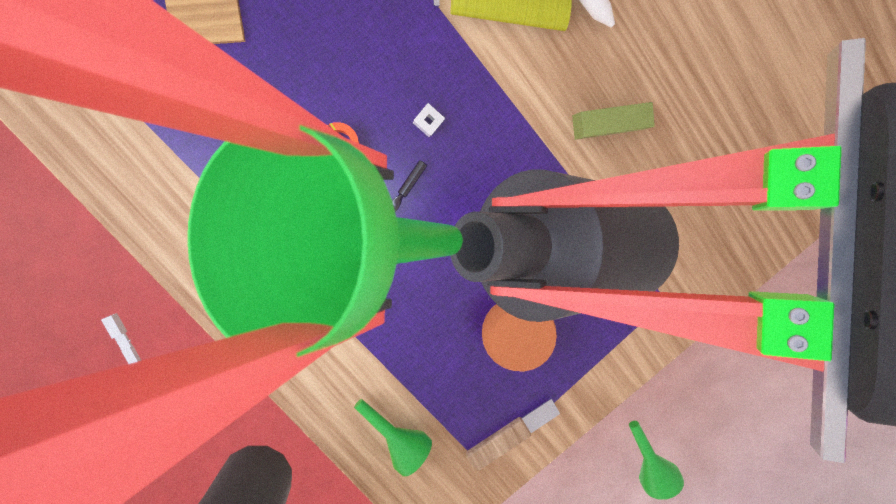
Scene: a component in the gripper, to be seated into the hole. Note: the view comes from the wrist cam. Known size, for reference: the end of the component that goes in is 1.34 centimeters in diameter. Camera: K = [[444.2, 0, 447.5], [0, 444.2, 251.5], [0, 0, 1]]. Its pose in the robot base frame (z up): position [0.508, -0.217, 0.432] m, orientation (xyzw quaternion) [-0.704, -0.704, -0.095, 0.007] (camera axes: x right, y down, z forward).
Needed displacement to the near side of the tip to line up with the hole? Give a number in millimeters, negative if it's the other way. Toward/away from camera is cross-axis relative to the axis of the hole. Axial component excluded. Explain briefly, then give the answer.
Tip at [448, 240], hole at [474, 246]
Gap along the axis ≈ 12.2 mm
Pushed straight in, it lands at [471, 240]
Its miss has a component of 2.7 px to the far side
Scale that way ≈ 2.06 px/mm
Offset = 2.7 / 2.06 = 1.3 mm
=> 1.3
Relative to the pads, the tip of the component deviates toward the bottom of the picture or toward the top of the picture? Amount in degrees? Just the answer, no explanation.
Down, 1 deg
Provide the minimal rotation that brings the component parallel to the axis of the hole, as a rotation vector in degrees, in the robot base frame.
[20, 0, 2]
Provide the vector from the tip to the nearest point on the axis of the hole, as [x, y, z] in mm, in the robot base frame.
[2.3, 0.8, 1.3]
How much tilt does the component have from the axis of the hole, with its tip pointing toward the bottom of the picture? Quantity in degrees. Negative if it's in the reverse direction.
0
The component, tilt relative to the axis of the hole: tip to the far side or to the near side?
Far side
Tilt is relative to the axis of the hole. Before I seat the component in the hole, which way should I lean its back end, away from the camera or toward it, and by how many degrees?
Away from the camera, by 20 degrees.
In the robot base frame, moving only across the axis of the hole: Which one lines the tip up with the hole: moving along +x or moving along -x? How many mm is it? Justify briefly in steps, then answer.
Move toward the bottom of the picture ≈ 2.4 mm, along [0.99, 0.00, 0.11]
Move to the far side ≈ -1.3 mm, along [0.09, -0.61, -0.79]
x: 2.4 × 0.99 + -1.3 × 0.09 = 2.3 mm
=> +x, 2.3 mm
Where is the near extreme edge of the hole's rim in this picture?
[494, 246]
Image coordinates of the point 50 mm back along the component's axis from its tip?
[364, 240]
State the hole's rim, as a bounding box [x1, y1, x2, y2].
[455, 221, 494, 272]
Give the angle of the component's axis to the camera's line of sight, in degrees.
24 deg
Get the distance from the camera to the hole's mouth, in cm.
16.2 cm
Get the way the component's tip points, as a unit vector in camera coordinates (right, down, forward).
[0.41, -0.03, 0.91]
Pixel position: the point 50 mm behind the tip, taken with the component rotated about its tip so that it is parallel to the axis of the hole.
[317, 240]
